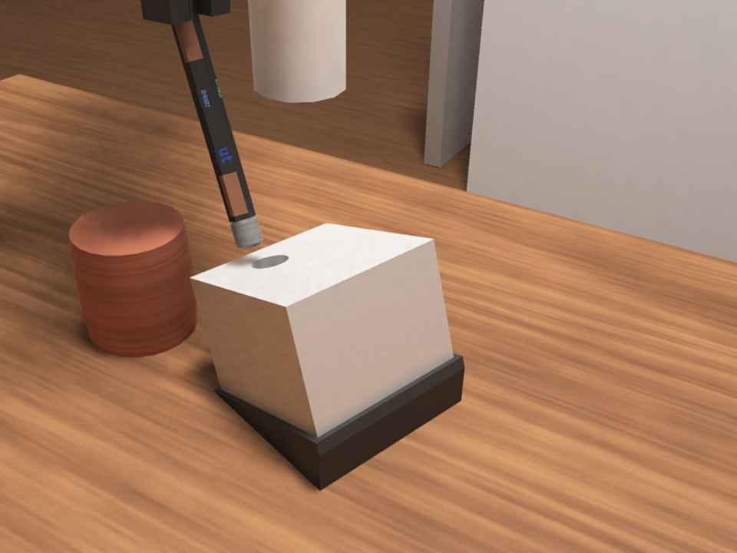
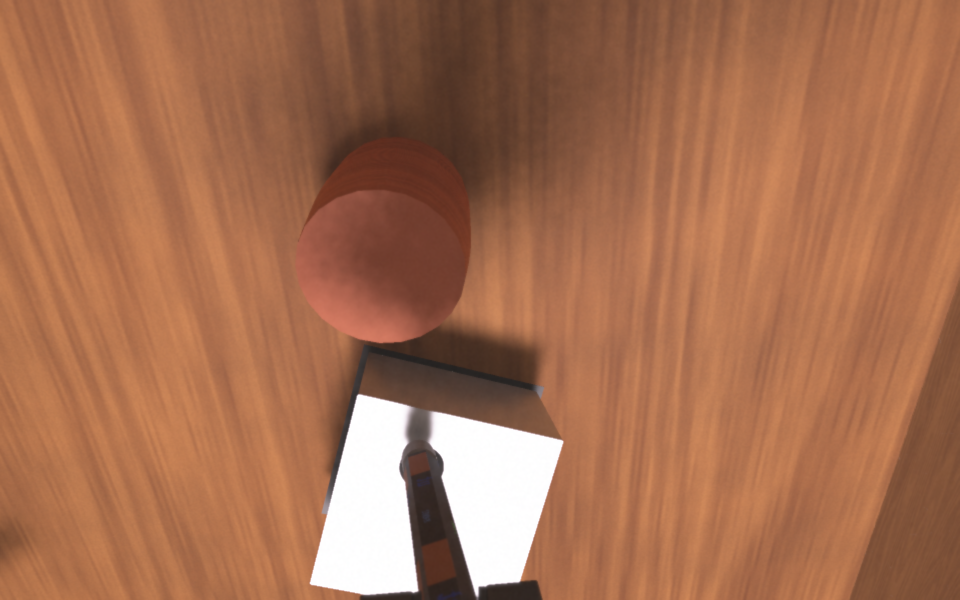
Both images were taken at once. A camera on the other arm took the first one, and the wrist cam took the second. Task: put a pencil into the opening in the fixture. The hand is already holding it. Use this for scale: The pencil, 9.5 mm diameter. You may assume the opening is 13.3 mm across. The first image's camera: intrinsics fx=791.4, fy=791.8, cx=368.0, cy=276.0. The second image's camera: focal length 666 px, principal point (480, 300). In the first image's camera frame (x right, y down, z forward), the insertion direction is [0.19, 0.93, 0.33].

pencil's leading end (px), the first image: (250, 246)
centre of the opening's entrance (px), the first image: (270, 261)
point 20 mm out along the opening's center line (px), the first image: (256, 206)
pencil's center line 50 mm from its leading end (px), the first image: (209, 103)
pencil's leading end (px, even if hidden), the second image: (418, 455)
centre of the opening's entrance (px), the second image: (421, 467)
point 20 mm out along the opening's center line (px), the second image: (422, 501)
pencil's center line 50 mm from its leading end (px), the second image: (433, 530)
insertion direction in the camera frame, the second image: [-0.09, -0.20, 0.98]
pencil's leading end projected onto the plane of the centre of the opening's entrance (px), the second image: (418, 446)
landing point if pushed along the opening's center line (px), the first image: (254, 262)

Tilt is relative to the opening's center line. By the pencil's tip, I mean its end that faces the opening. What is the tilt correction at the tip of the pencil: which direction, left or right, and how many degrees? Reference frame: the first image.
Left, 2°

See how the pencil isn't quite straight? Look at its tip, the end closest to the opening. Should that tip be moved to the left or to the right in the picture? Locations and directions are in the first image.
Left

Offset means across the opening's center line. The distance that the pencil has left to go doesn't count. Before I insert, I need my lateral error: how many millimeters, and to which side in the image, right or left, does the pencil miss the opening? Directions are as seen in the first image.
5.1 mm, left

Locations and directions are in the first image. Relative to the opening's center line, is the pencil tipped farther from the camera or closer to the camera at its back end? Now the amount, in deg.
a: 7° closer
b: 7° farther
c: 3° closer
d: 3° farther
b

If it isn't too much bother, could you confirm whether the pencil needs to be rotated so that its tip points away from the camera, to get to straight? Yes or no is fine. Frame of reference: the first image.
Yes

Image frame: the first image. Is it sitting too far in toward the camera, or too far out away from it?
Too far out away from it

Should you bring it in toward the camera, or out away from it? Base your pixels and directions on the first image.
In toward the camera

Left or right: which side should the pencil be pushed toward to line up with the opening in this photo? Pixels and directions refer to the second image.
right

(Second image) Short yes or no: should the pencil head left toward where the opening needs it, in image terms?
No
